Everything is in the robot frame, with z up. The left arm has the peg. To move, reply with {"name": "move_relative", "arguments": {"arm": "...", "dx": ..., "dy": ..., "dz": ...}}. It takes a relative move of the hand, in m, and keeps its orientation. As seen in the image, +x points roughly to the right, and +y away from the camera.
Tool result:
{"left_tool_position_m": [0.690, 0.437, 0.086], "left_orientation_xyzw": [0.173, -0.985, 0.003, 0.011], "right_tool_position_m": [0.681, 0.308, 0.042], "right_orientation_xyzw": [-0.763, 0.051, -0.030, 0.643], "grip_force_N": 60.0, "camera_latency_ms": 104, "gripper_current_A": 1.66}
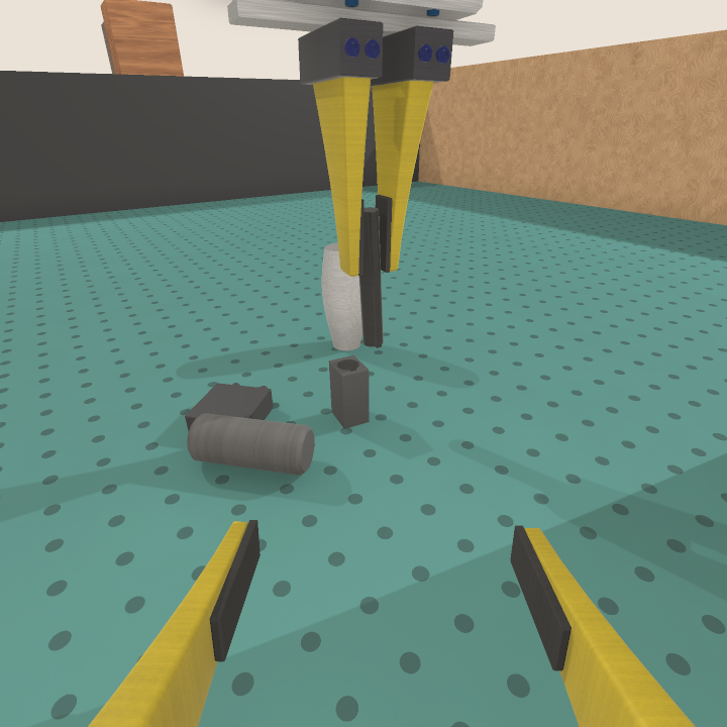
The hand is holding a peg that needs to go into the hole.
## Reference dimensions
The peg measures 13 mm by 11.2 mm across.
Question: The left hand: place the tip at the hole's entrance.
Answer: {"name": "move_relative", "arguments": {"arm": "left", "dx": -0.014, "dy": -0.005, "dz": -0.010}}
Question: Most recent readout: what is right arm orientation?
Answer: [-0.763, 0.051, -0.030, 0.643]
